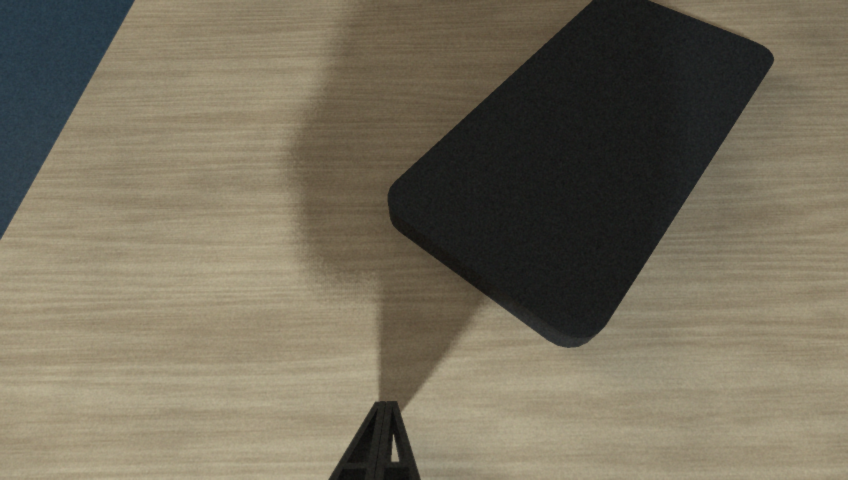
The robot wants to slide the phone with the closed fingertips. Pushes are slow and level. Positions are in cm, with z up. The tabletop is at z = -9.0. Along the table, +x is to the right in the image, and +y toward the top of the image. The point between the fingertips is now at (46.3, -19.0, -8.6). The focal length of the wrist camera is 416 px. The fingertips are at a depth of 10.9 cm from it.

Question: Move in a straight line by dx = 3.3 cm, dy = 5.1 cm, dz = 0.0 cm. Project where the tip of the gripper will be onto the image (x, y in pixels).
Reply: (495, 244)

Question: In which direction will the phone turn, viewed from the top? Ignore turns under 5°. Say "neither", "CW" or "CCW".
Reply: neither

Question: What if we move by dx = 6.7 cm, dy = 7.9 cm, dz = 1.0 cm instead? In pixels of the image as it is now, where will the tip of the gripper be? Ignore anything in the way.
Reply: (593, 155)

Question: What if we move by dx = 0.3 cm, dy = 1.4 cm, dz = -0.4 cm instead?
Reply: (400, 364)
